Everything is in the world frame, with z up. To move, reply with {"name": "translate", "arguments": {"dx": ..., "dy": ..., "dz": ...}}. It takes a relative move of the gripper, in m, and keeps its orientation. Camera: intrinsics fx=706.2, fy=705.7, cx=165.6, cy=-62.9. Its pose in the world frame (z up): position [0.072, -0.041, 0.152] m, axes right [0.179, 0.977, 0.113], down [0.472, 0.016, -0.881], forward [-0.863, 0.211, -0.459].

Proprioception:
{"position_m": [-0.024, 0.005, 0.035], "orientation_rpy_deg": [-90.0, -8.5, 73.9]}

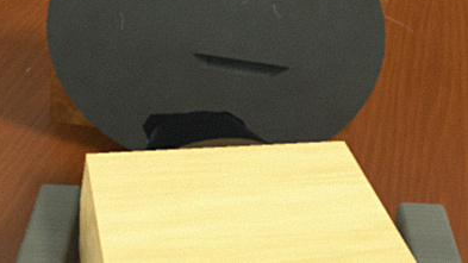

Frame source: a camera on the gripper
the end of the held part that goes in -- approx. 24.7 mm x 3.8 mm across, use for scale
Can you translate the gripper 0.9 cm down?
{"name": "translate", "arguments": {"dx": 0.000, "dy": 0.000, "dz": -0.009}}
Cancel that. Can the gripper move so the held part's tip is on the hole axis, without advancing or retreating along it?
{"name": "translate", "arguments": {"dx": 0.003, "dy": 0.011, "dz": 0.002}}
